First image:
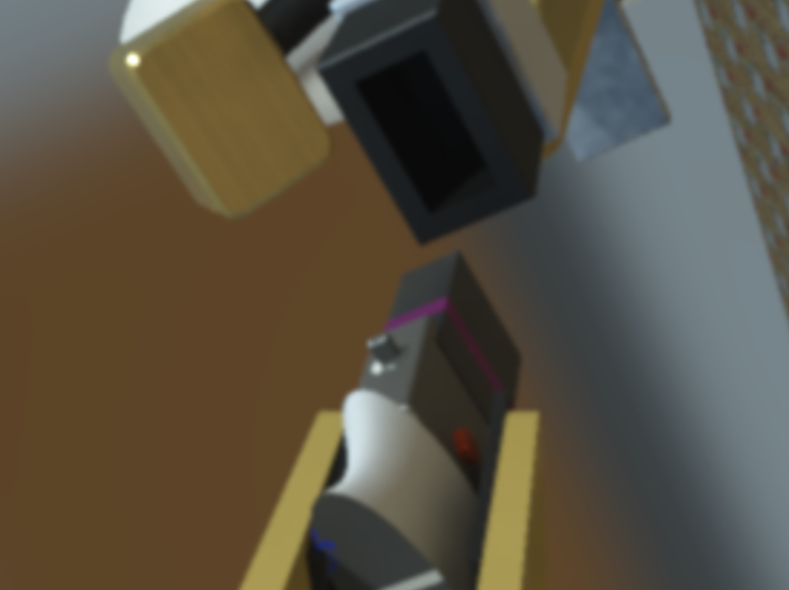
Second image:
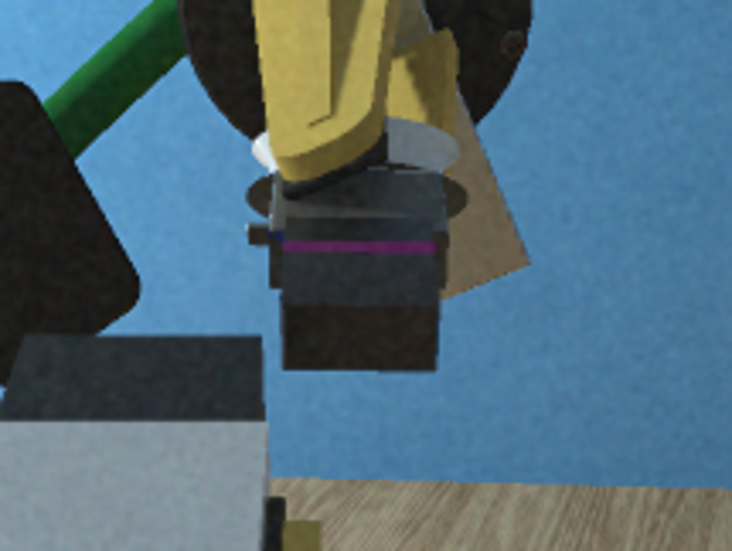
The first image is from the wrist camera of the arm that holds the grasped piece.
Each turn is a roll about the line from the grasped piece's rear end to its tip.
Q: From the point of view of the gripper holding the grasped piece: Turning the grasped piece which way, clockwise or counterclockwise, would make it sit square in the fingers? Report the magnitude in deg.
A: Clockwise, 25.1 degrees
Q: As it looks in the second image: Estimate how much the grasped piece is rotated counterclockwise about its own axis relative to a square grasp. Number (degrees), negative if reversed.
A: -25.1
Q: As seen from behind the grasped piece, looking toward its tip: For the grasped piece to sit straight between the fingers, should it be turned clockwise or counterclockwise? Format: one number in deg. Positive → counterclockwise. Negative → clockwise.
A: -25.1
